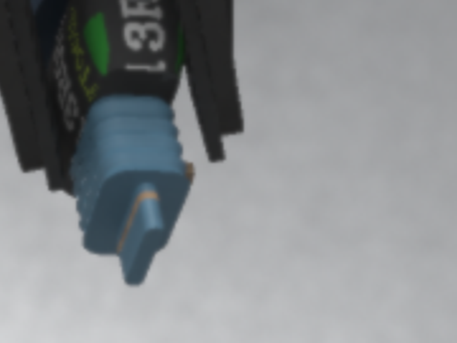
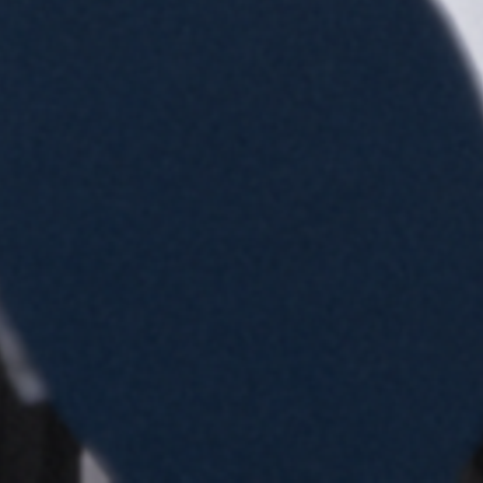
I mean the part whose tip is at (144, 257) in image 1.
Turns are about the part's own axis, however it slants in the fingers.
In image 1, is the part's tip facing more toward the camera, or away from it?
toward
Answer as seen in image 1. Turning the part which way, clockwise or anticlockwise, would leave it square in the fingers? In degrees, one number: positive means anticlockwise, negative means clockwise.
+21
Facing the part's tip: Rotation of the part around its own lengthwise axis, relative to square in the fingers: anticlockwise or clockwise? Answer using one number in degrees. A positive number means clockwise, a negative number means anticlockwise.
+21
